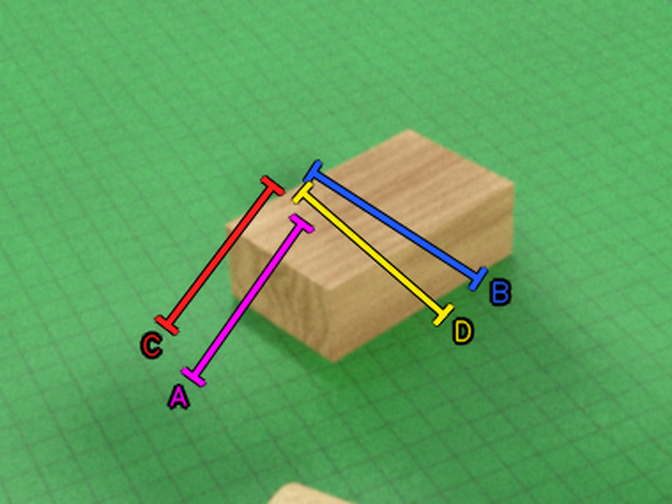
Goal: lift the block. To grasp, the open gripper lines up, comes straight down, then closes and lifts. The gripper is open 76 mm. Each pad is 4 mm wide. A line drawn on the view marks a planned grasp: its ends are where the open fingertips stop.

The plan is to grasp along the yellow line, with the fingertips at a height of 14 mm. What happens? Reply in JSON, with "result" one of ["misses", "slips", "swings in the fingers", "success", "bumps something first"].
{"result": "success"}
